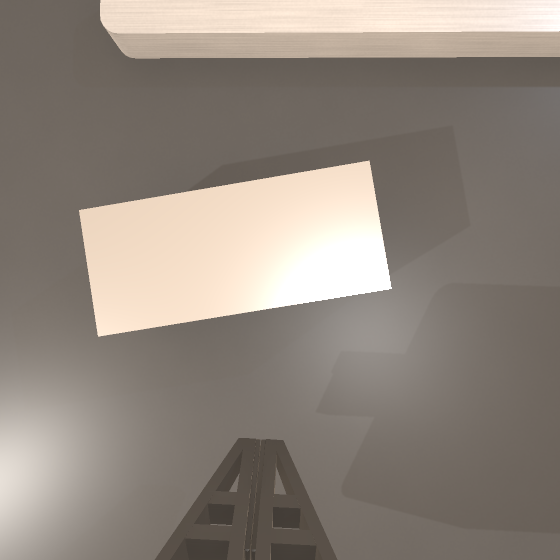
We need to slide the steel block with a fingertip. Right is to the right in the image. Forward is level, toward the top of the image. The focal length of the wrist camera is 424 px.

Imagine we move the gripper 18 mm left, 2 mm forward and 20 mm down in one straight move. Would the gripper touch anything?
No

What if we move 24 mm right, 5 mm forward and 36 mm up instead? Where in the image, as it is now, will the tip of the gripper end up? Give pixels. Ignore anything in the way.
(388, 498)
